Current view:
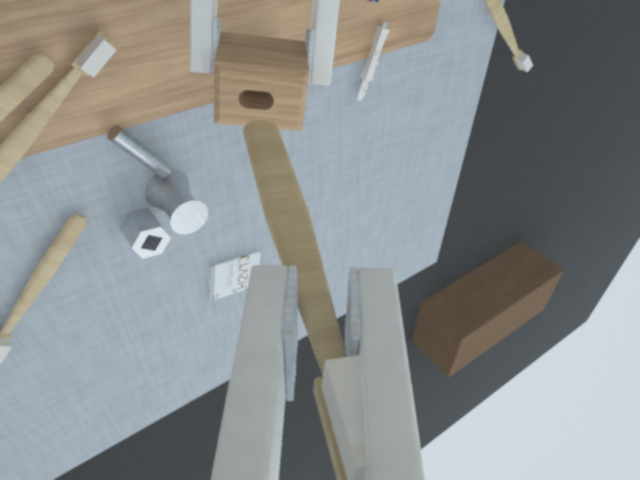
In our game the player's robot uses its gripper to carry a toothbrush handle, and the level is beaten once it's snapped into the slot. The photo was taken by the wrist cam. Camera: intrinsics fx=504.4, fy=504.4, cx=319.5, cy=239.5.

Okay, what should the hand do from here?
Swing the toothbrush handle's back end 10 deg left, pivoting on its leading end. Twist it 4 deg clockwise, as seen from its back end. Shift the toothbrush handle 0.15 cm left and 0.08 cm away from the camera. Then push it straight in.
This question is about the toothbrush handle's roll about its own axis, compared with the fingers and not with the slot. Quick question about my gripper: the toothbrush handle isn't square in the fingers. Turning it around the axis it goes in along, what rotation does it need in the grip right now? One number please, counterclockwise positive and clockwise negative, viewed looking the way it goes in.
4°
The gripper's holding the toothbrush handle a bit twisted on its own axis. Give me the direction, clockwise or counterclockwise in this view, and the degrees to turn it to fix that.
Counterclockwise, 4°
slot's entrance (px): (256, 100)
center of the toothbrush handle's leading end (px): (259, 125)
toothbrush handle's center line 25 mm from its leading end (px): (270, 161)
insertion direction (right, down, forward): [-0.08, -0.64, 0.77]
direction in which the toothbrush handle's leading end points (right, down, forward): [-0.24, -0.65, 0.72]
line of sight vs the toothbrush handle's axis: 30 deg
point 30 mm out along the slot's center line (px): (254, 135)
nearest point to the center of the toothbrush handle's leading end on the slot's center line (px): (254, 126)
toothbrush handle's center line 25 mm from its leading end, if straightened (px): (257, 160)
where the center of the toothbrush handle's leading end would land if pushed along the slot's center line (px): (259, 98)
